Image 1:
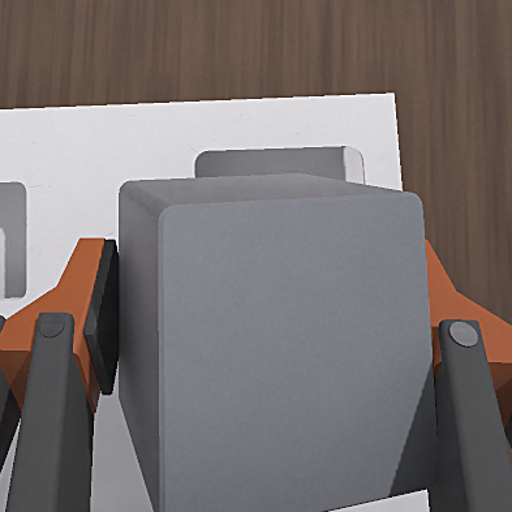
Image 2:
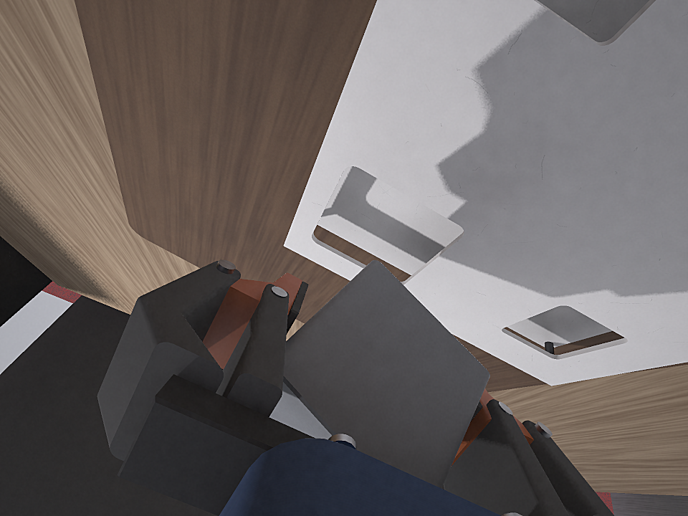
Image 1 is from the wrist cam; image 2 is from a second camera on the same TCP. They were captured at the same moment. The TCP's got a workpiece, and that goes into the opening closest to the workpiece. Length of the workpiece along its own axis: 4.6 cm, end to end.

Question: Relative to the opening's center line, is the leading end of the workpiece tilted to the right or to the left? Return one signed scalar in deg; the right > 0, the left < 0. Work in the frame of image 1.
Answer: -21
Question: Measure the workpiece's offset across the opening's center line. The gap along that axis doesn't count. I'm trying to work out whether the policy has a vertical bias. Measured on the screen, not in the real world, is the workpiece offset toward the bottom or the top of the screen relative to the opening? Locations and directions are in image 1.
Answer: Bottom
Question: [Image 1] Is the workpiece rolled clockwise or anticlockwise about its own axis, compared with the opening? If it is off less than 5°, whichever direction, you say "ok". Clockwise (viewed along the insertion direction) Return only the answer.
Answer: ok
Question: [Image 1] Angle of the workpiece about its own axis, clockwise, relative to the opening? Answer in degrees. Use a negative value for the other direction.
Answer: 1
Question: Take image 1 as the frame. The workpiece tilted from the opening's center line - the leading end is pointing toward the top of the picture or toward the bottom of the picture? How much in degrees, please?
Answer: 1° down
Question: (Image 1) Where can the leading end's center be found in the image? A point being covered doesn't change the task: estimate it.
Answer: (220, 281)
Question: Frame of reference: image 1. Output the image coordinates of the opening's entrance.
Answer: (281, 234)
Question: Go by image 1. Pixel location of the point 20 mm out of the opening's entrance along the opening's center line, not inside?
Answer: (286, 249)
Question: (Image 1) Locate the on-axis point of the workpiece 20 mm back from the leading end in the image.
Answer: (250, 306)
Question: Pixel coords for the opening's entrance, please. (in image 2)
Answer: (378, 236)
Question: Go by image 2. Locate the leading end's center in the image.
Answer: (393, 336)
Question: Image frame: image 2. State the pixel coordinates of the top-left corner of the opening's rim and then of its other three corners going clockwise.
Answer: (348, 161), (469, 231), (400, 287), (309, 239)
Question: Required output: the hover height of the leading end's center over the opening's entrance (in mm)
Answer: 43
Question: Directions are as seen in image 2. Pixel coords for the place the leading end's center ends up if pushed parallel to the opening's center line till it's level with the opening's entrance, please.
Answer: (414, 251)
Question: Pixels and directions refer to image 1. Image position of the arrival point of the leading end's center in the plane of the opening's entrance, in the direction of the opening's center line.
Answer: (226, 242)
